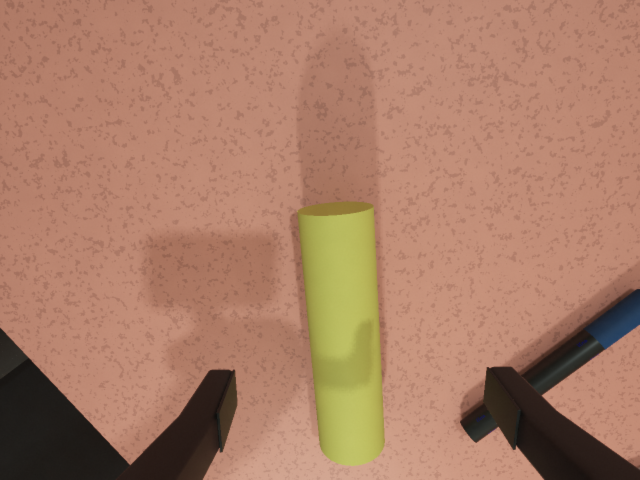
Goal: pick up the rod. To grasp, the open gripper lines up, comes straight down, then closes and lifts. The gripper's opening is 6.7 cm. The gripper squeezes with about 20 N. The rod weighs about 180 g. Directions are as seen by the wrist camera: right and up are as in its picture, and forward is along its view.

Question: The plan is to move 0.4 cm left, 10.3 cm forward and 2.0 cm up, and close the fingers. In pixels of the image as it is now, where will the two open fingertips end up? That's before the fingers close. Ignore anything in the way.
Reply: [269, 276] and [395, 275]

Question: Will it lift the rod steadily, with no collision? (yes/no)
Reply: no

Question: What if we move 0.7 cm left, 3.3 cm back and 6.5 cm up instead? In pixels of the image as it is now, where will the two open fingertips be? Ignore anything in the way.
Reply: [159, 105] and [518, 100]

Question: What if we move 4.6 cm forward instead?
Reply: [261, 342] and [434, 340]
